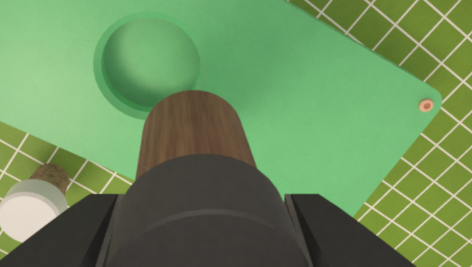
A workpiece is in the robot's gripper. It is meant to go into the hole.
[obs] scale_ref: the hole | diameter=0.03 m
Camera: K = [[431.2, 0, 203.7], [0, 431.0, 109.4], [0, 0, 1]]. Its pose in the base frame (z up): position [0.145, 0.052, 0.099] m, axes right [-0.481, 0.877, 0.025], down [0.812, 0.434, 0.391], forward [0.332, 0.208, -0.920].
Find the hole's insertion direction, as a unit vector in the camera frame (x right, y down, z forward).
[-0.02, -0.39, 0.92]
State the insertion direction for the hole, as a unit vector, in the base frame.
[0.00, 0.00, -1.00]
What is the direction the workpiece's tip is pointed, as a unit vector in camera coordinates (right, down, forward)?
[-0.07, -0.39, 0.92]
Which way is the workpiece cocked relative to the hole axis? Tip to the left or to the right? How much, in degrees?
Left, 2 deg
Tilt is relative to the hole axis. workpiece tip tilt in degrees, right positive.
-2
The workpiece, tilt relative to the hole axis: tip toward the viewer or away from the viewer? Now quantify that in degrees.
Away, 1 deg
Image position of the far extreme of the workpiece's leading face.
[186, 180]
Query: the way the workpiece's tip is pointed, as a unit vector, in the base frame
[0.02, -0.03, -1.00]
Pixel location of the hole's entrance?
[150, 68]
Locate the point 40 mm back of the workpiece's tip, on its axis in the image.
[202, 235]
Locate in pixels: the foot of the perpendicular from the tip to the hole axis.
[143, 93]
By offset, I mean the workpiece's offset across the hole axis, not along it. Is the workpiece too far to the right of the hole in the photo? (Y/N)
Y
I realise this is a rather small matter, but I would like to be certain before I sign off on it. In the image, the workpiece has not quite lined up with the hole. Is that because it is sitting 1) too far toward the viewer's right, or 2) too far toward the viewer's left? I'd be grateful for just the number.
1
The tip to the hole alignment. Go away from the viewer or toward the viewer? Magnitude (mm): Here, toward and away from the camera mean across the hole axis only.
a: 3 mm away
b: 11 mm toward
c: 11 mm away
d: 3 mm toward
b
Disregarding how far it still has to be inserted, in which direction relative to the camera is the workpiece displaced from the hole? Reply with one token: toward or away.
away
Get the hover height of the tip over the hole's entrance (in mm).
21 mm
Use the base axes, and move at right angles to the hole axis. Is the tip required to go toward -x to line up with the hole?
Yes
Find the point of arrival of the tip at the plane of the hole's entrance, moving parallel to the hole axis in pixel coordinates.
[192, 107]
